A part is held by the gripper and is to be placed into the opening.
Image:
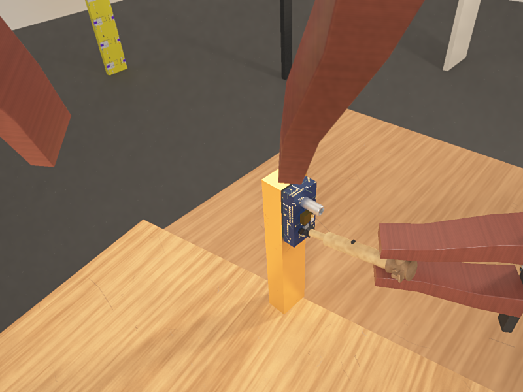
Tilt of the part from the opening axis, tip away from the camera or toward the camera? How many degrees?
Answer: Away, 10°
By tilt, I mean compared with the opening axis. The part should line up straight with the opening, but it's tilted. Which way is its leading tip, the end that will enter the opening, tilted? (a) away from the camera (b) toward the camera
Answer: a
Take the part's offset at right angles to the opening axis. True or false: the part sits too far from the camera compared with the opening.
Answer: False
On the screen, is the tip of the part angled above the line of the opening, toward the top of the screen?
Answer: No
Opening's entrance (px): x=321, y=211
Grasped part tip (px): x=310, y=232
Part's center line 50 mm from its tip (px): x=376, y=257
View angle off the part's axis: 54°
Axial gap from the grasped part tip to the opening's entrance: 2.8 mm
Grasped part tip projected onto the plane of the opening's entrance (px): x=307, y=230
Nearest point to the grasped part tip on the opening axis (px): x=324, y=213
